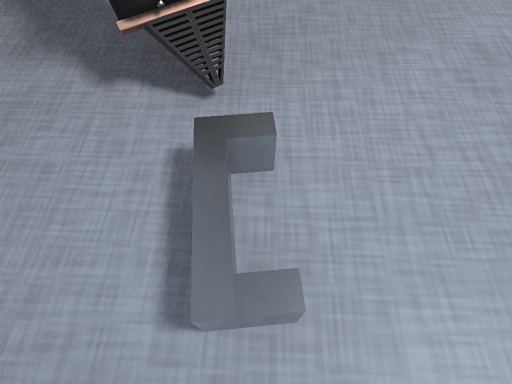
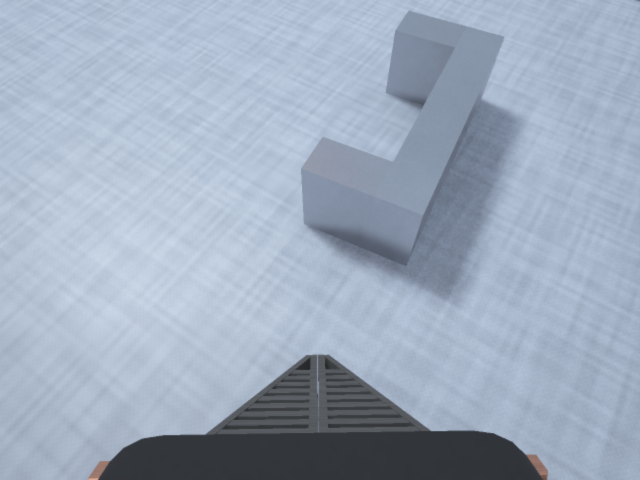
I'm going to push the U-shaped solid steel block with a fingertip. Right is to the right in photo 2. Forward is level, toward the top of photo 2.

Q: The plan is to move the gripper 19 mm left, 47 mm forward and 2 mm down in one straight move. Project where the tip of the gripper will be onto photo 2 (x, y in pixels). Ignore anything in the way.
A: [269, 245]

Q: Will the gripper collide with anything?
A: No
